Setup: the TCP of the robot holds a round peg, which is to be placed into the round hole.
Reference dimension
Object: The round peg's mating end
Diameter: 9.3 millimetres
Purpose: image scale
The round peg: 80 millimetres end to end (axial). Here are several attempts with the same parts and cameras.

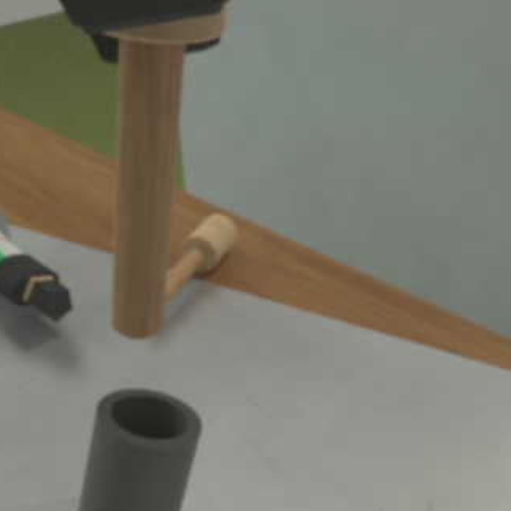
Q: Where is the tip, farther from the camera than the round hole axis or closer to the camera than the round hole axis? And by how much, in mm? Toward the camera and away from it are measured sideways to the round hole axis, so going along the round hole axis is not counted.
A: Farther, 25.6 mm

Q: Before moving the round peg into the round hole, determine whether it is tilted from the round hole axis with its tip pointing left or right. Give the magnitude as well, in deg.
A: Right, 6°

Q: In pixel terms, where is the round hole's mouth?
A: (149, 416)

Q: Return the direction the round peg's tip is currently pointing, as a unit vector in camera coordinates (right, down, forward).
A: [-0.09, 0.79, 0.61]

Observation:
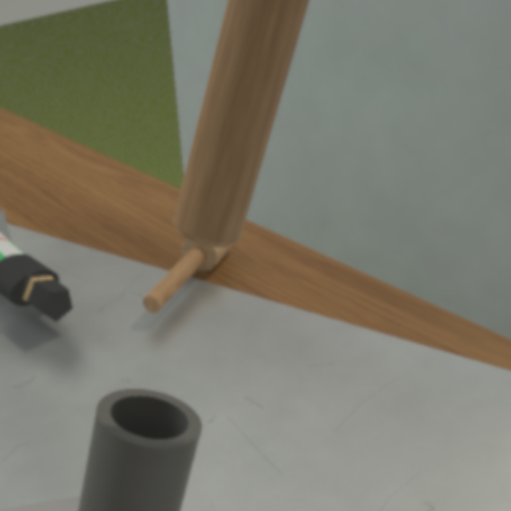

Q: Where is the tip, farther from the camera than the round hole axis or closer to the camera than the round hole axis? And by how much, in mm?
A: Closer, 0.1 mm

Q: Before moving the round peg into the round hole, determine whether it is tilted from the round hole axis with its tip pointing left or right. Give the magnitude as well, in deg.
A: Left, 2°

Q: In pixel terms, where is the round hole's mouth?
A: (149, 416)

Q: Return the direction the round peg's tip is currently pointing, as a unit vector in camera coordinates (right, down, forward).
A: [-0.25, 0.87, 0.43]

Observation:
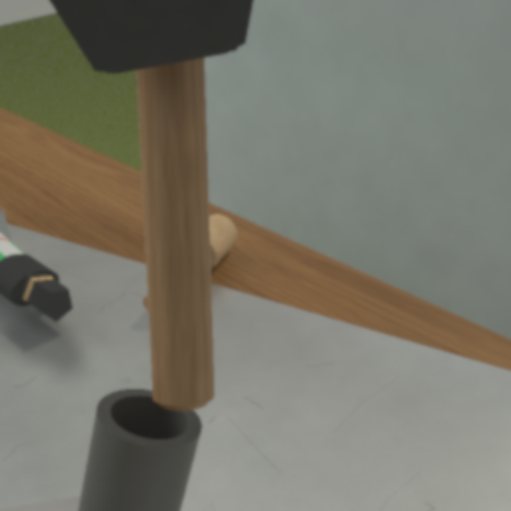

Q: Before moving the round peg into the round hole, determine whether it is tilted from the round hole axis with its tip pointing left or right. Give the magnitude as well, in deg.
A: Right, 15°

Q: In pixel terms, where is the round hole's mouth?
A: (149, 416)

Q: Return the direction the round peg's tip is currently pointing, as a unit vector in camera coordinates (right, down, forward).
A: [0.03, 0.97, 0.24]

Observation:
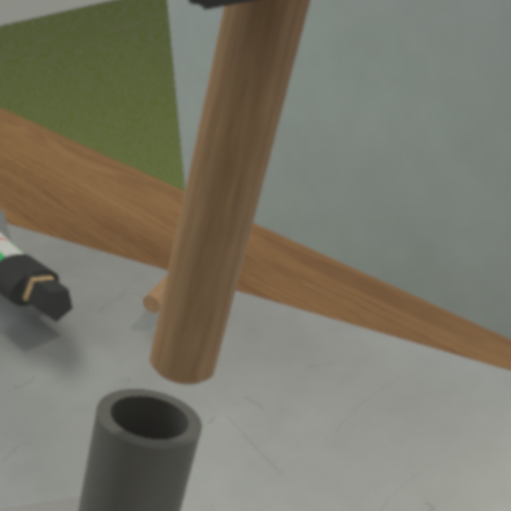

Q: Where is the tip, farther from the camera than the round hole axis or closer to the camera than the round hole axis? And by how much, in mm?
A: Closer, 4.6 mm

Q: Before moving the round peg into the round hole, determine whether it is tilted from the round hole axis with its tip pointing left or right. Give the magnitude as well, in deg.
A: 0°

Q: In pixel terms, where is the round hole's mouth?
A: (149, 416)

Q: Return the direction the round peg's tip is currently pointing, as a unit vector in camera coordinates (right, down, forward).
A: [-0.21, 0.87, 0.44]

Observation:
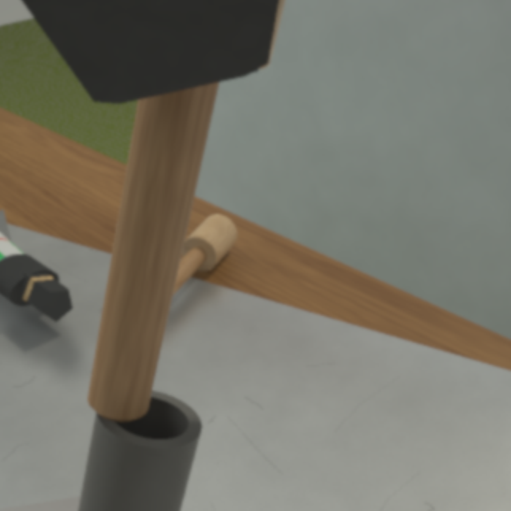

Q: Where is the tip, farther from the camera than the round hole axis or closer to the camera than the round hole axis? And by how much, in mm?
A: Farther, 0.1 mm

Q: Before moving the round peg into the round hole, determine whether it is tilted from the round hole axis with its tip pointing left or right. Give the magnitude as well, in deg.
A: 0°

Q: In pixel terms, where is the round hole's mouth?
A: (149, 416)

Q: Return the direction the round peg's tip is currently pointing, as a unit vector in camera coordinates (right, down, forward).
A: [-0.21, 0.86, 0.47]
